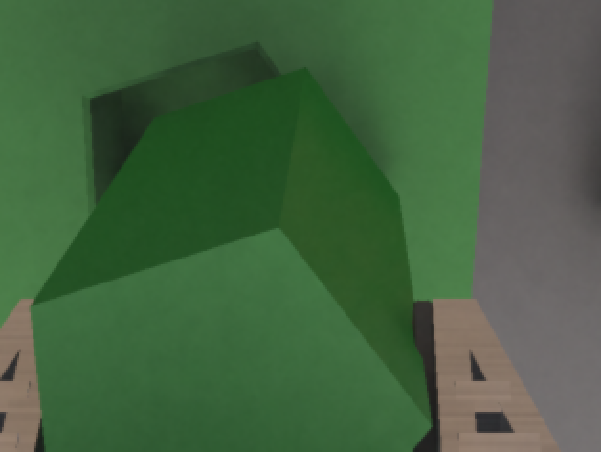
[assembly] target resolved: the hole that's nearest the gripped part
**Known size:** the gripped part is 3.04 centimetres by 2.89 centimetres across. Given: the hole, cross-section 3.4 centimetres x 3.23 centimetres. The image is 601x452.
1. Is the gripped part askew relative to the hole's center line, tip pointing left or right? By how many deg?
0°
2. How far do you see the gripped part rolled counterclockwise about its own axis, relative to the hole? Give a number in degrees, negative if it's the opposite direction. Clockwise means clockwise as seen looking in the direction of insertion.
2
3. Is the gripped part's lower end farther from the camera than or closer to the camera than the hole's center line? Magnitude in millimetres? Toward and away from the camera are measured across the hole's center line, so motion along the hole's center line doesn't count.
2.2 mm closer
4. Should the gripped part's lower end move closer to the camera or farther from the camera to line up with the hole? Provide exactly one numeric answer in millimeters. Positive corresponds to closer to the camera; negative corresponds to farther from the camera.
-2.2
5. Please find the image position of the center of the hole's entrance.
(211, 189)
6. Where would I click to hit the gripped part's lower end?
(266, 195)
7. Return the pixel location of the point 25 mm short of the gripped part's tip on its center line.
(252, 259)
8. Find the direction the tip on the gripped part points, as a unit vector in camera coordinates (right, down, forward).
[0.00, -0.41, 0.91]
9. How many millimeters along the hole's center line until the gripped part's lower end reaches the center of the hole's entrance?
3.1 mm
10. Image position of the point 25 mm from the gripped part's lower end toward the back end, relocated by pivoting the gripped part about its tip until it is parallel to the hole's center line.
(252, 259)
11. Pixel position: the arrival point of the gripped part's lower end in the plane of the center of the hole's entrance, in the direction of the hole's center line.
(268, 189)
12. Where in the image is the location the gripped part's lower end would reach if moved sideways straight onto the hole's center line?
(208, 196)
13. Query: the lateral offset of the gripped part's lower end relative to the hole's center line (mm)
7.0
